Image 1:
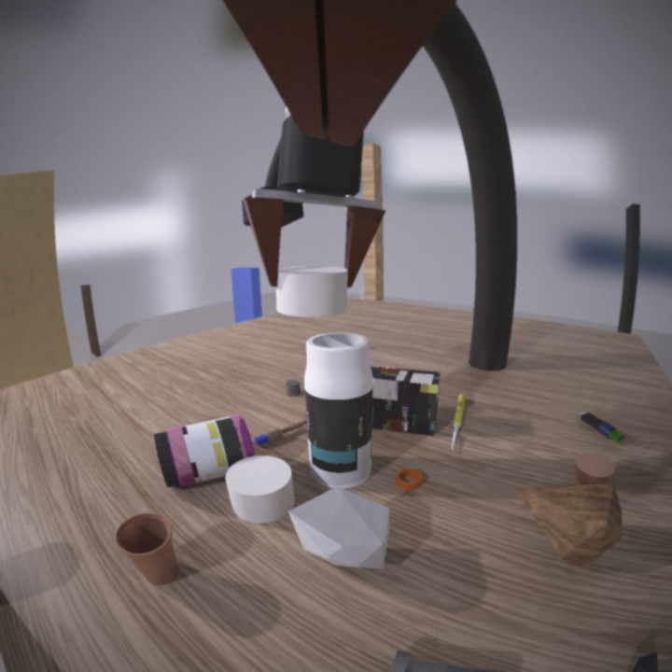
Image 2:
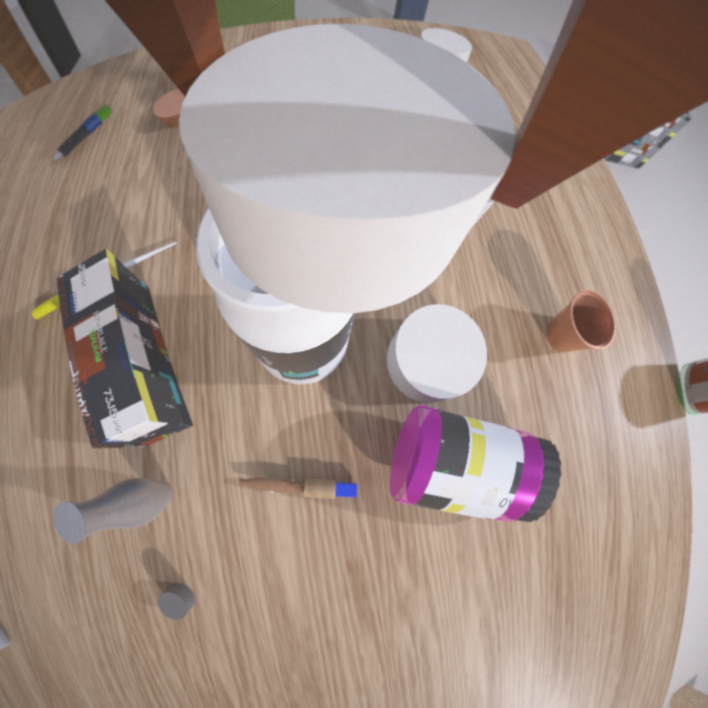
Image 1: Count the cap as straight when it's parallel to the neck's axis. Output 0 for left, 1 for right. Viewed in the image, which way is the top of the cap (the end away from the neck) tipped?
1

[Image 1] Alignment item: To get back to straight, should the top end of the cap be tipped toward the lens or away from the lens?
The top end should be tipped 2° away from the lens.

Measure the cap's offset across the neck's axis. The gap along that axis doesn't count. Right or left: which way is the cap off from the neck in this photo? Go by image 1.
It's off to the left.

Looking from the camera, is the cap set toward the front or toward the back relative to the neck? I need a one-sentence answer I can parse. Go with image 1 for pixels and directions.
It is set toward the front.

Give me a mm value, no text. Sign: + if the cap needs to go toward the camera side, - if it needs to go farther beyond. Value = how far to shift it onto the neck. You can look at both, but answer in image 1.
-5.7

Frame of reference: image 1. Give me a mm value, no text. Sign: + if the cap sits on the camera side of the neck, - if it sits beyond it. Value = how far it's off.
5.7
